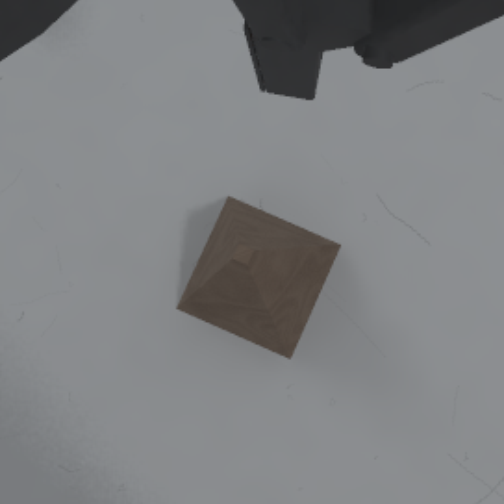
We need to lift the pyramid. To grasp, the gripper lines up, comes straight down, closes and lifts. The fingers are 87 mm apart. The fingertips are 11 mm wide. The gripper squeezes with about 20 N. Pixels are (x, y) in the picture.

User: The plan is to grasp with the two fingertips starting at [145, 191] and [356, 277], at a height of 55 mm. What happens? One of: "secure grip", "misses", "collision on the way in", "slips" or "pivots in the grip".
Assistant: secure grip
